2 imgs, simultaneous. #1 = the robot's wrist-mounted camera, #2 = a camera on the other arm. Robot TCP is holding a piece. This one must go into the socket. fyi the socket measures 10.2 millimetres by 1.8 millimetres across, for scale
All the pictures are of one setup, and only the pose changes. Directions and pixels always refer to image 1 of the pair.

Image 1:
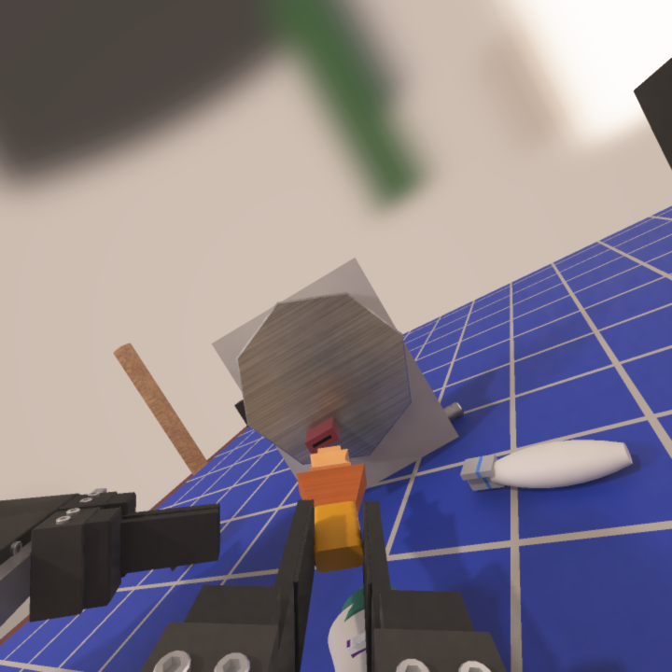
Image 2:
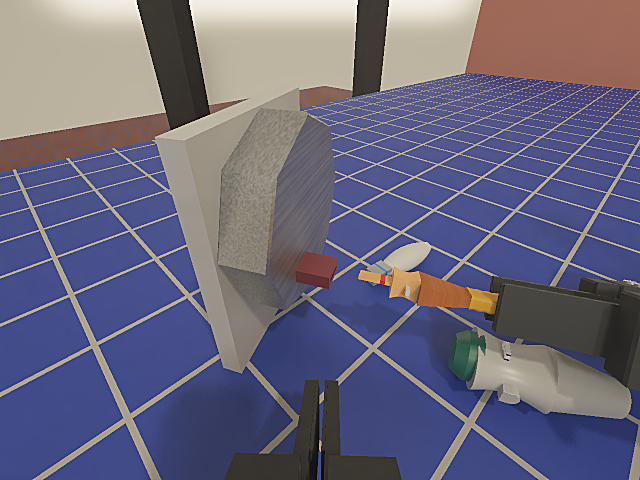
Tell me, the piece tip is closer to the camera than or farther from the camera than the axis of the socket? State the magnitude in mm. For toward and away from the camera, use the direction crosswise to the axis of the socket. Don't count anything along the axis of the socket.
Closer, 1.6 mm
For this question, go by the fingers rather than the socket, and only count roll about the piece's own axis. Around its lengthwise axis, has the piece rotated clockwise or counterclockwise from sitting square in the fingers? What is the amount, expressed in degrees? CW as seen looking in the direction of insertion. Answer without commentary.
Counterclockwise, 6.8 degrees
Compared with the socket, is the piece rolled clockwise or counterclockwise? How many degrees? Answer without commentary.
Clockwise, 23.4 degrees
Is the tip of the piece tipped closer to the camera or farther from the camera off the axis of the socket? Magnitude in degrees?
Closer, 0.9 degrees
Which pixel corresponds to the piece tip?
[329, 448]
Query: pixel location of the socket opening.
[322, 441]

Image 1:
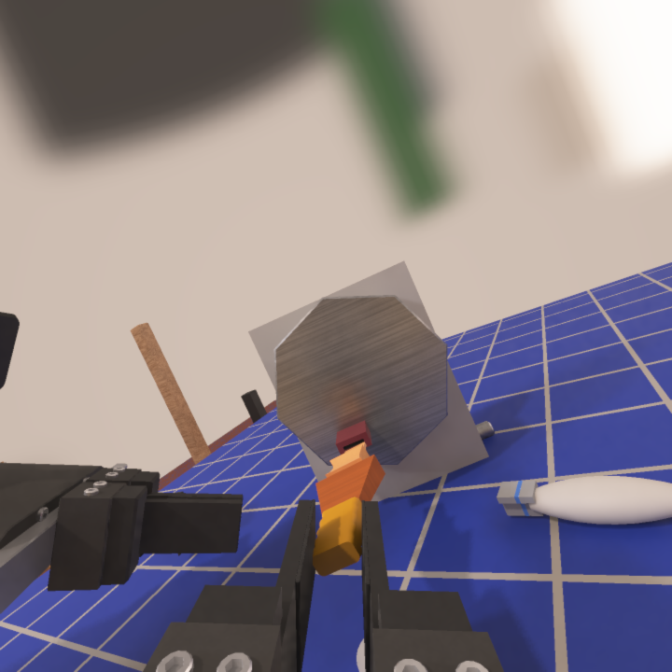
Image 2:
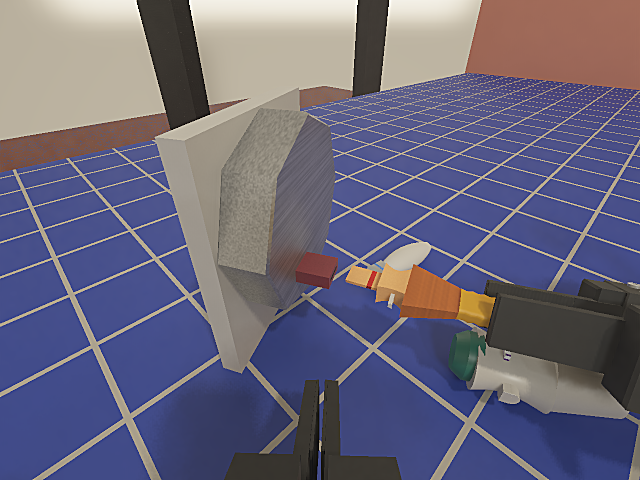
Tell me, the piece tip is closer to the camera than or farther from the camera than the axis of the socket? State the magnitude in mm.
Closer, 1.1 mm
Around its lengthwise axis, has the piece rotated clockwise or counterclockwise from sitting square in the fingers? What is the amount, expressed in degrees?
Counterclockwise, 29.9 degrees
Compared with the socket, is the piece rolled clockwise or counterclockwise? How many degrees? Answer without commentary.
Counterclockwise, 6.0 degrees
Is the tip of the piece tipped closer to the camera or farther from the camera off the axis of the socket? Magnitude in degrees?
Closer, 2.0 degrees
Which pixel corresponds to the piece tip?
[355, 448]
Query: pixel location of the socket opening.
[353, 444]

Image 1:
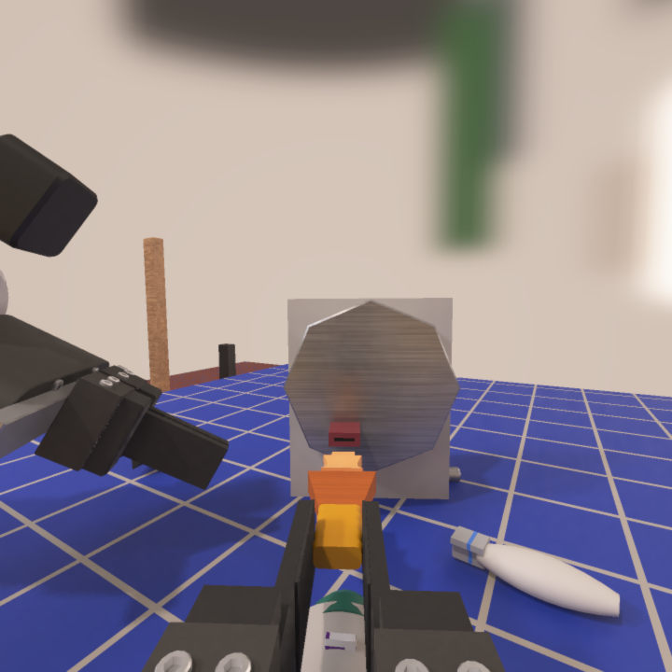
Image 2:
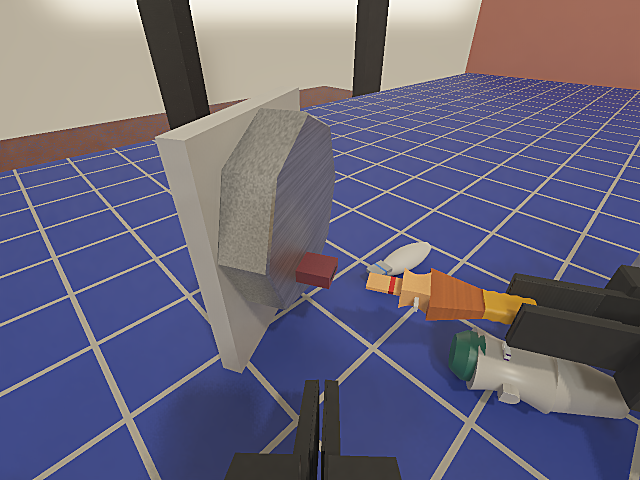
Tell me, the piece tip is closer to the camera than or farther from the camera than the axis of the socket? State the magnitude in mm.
0.0 mm
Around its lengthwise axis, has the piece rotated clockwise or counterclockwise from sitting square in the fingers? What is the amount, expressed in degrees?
0.0 degrees
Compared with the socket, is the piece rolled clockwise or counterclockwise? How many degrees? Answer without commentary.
0.0 degrees
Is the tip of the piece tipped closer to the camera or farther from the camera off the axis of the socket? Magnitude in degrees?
Farther, 0.4 degrees
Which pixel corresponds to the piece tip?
[343, 453]
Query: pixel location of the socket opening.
[344, 439]
